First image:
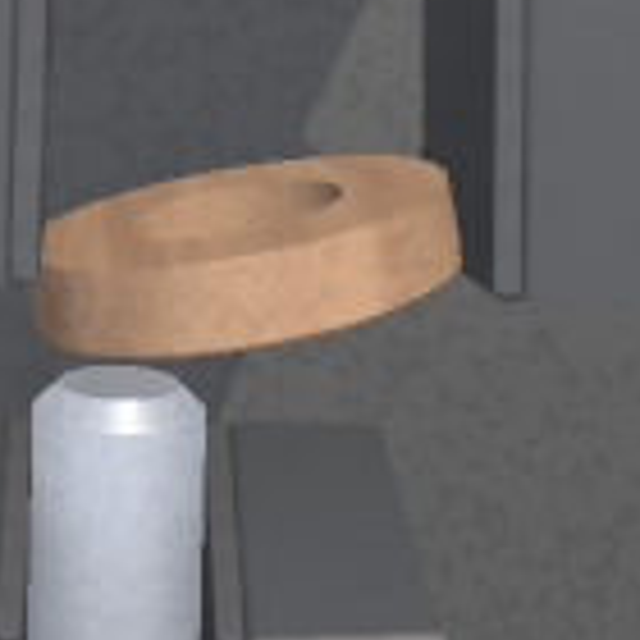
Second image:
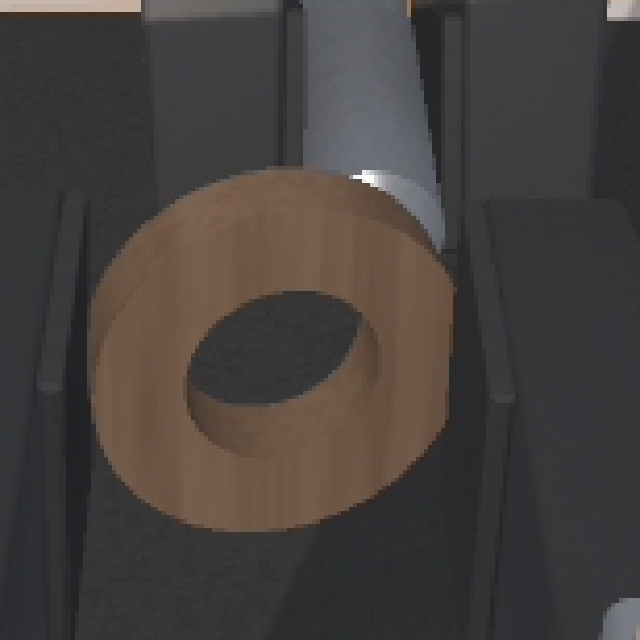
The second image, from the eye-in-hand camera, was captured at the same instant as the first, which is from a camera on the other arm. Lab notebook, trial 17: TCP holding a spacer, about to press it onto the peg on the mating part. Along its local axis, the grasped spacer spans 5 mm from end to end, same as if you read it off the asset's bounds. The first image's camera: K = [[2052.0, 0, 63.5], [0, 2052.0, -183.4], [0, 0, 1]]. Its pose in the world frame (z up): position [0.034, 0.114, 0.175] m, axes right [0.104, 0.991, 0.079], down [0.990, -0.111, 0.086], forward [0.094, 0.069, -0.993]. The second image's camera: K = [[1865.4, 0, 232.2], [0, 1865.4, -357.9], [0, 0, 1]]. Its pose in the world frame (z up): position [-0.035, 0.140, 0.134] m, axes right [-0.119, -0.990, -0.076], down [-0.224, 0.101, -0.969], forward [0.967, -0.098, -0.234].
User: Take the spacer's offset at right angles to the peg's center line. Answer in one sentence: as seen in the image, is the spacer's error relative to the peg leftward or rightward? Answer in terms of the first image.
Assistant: Its error is rightward.

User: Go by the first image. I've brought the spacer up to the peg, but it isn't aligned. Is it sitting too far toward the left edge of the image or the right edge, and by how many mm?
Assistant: The right edge, 7.0 mm

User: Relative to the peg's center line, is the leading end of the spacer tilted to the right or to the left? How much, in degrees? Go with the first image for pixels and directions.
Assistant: 12 deg right

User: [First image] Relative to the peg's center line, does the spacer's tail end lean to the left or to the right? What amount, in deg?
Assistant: 12 deg left
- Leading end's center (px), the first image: (248, 292)
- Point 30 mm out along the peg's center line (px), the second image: (410, 601)
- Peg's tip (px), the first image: (120, 382)
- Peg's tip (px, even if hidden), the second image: (375, 245)
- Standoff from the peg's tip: 4.4 mm
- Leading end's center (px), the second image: (267, 325)
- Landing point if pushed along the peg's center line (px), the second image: (266, 282)

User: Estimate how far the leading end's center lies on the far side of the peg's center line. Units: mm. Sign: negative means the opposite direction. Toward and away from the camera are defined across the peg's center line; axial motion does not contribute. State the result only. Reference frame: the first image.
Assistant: 3.5

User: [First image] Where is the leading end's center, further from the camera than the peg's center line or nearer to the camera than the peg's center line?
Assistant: Further
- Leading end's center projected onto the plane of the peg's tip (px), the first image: (246, 370)

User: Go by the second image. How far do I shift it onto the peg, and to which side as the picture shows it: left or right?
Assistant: 7.4 mm to the right
